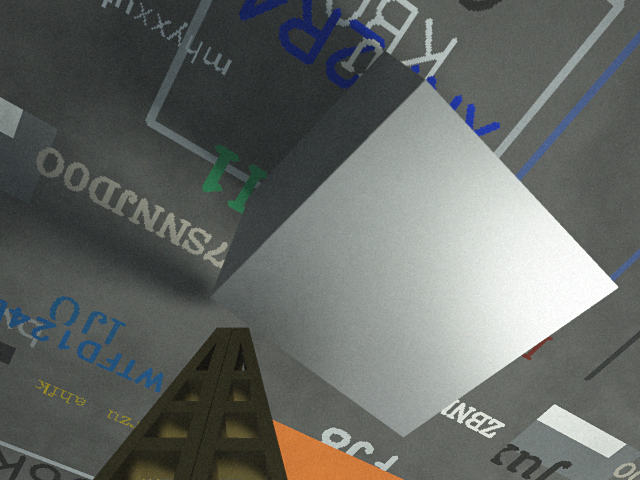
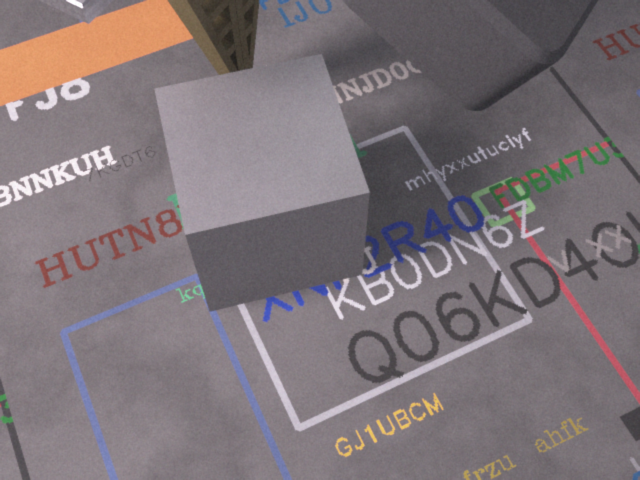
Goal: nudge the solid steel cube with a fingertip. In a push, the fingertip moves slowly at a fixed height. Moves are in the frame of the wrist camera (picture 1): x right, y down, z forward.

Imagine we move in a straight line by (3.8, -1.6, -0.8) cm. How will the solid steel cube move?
It slides, and turns counterclockwise by about 30° (seen from above).

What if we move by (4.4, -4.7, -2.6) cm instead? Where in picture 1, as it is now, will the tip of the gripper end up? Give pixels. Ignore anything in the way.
(406, 151)

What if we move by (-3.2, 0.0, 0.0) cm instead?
(119, 337)
